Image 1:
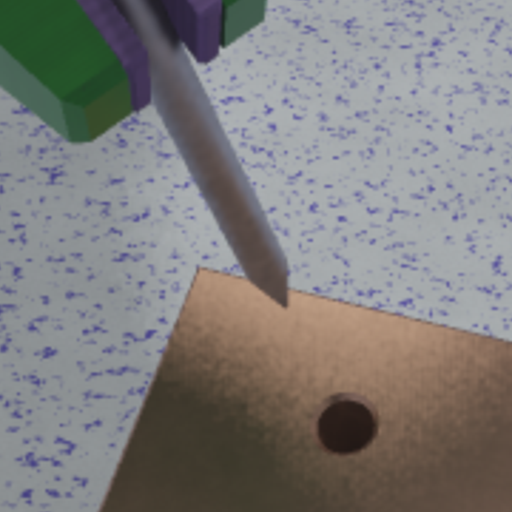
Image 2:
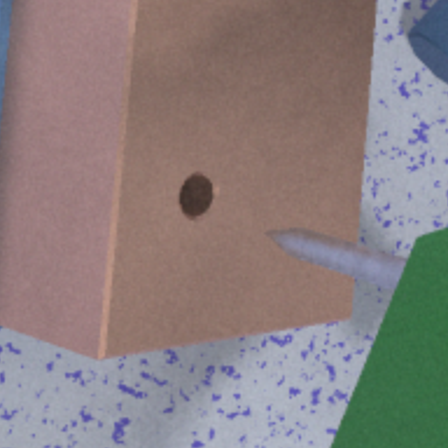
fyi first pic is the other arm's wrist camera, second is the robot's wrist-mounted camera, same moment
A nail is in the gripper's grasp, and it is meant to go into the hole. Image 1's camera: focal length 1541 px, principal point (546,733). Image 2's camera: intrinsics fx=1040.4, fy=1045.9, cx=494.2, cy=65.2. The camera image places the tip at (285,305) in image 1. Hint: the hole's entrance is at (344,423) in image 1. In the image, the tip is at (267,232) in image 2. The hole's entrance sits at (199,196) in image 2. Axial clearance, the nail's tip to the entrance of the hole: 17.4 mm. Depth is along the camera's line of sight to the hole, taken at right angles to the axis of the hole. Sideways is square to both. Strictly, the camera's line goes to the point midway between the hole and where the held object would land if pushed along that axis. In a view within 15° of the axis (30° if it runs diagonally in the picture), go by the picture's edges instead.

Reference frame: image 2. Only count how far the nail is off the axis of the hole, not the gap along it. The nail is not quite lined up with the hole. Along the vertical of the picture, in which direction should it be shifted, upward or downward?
Upward
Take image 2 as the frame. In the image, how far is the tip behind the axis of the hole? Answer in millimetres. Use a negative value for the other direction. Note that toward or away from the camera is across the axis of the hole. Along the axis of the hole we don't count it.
-1.7
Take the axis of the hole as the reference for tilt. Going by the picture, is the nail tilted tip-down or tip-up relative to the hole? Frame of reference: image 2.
tip-up
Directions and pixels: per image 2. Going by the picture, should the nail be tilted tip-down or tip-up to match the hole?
tip-down
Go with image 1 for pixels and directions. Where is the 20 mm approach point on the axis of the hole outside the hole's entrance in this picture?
(301,318)
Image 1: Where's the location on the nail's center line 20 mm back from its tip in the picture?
(212,162)
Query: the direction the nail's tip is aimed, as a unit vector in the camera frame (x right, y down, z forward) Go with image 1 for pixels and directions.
[0.13, 0.31, 0.94]
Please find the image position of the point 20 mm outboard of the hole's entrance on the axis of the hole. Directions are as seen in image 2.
(295,212)
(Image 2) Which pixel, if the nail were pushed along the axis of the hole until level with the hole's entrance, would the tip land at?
(184,216)
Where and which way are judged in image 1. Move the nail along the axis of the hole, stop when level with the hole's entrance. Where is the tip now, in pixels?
(325,398)
